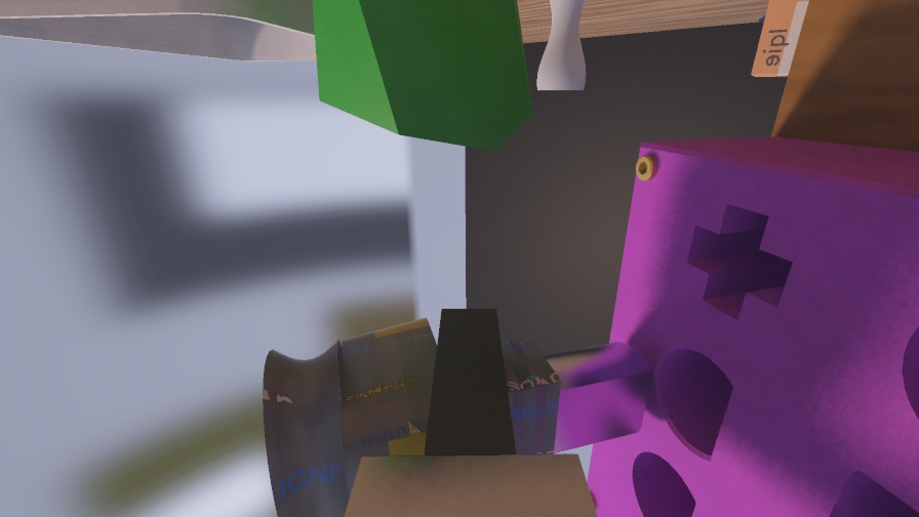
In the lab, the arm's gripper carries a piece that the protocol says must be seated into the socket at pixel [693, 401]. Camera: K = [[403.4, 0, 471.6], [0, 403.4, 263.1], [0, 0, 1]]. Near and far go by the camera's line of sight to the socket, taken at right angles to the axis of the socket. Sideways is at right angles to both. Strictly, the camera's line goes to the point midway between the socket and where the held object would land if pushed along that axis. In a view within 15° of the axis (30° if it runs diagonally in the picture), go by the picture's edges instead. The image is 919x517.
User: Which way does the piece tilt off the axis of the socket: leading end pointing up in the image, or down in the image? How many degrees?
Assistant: 0 degrees
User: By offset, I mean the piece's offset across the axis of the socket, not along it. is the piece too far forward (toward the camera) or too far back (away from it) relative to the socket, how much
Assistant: too far back, 15 mm
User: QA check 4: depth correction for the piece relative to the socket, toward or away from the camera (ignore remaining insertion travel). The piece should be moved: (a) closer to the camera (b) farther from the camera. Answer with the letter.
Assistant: a
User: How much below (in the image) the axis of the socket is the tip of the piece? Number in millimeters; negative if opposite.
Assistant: -7
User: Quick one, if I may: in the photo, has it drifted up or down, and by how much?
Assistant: Up, 7 mm
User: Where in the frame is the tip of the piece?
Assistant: x=630, y=385
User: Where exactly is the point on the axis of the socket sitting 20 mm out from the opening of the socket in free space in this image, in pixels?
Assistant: x=619, y=420
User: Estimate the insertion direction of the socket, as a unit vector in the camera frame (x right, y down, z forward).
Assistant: [0.96, -0.11, 0.26]
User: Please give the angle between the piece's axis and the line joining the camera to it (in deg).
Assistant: 57 degrees
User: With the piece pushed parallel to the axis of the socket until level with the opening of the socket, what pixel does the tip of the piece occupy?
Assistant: x=646, y=382
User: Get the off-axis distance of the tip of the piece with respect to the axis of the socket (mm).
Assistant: 16 mm
